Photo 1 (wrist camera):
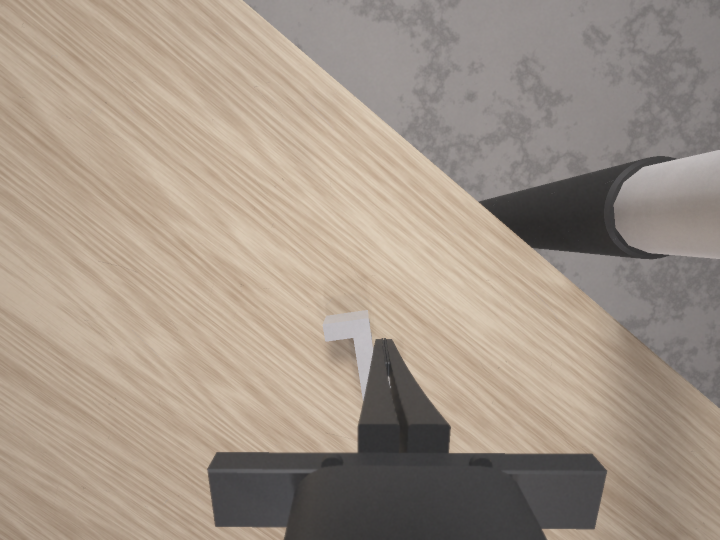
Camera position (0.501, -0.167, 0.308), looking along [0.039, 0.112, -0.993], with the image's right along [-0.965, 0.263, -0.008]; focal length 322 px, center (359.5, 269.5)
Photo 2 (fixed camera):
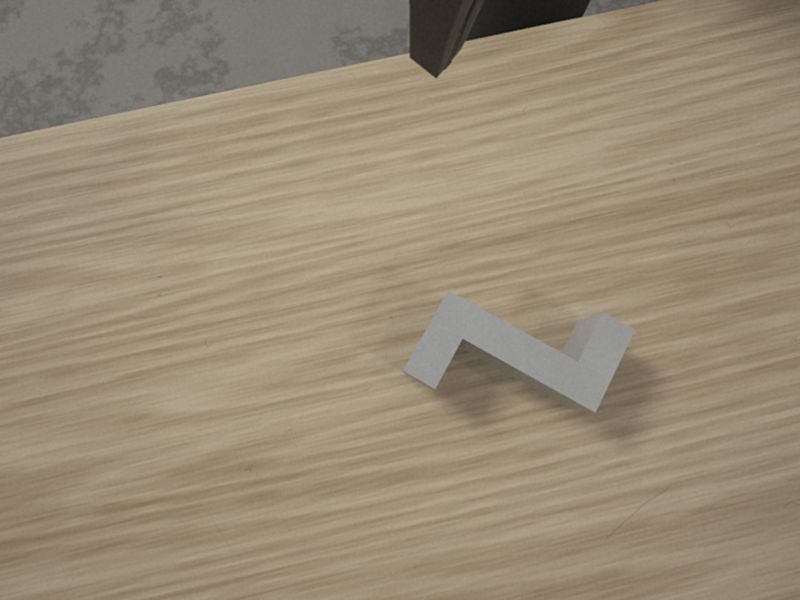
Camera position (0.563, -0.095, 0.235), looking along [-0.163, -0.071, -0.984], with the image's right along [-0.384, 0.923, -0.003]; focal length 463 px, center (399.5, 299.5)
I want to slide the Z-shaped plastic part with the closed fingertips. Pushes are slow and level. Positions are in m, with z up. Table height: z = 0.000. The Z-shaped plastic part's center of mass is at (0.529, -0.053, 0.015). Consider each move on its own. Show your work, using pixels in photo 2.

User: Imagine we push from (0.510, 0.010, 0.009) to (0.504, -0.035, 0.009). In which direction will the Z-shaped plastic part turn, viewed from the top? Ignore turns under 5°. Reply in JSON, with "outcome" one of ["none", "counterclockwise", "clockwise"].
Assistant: Center of mass: (512, 352)
Path: (644, 365) to (560, 319)
Looking along the push, its line passes 0.027 m right of the center of mass.
Pushing on the right turns it counterclockwise.
Answer: {"outcome": "counterclockwise"}

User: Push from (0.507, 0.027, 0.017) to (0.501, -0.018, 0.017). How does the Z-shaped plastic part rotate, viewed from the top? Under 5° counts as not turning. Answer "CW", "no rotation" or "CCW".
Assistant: Center of mass: (512, 352)
Path: (691, 373) to (601, 325)
Looking along the push, its line passes 0.032 m right of the center of mass.
Pushing on the right turns it counterclockwise.
Answer: CCW
